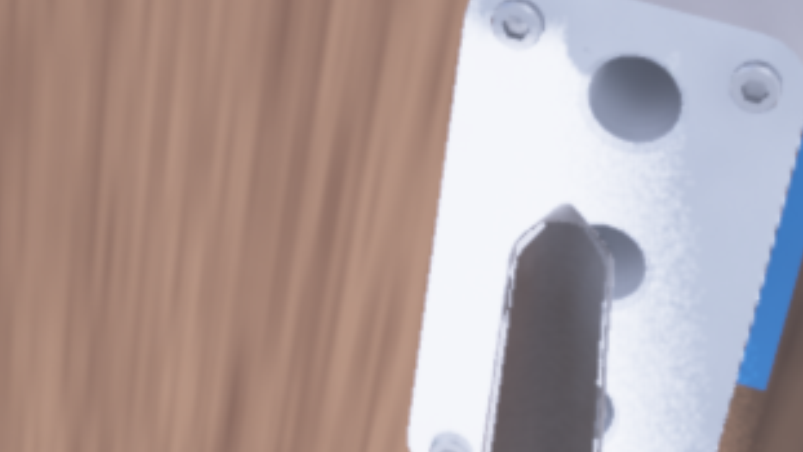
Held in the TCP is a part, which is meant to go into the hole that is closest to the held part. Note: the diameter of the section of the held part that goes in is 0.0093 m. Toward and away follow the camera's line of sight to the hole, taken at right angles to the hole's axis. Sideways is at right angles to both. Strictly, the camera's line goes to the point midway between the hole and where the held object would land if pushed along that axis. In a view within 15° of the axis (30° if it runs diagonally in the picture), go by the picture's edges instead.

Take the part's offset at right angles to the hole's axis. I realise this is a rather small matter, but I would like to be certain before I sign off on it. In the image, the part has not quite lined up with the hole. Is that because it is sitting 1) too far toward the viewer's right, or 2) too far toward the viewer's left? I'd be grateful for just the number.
2
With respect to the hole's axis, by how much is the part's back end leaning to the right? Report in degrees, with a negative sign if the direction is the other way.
11
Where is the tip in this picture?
(566, 212)
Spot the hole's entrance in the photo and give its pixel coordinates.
(633, 103)
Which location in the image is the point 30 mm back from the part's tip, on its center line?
(544, 423)
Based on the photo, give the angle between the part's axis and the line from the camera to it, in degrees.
34°
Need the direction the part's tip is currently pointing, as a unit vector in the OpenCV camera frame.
[0.00, -0.61, 0.79]
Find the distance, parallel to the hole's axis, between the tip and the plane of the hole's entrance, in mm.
23 mm
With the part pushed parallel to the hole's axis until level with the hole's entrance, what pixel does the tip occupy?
(619, 101)
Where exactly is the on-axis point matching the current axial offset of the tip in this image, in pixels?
(581, 215)
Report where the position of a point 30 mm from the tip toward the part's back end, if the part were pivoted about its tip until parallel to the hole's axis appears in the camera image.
(476, 401)
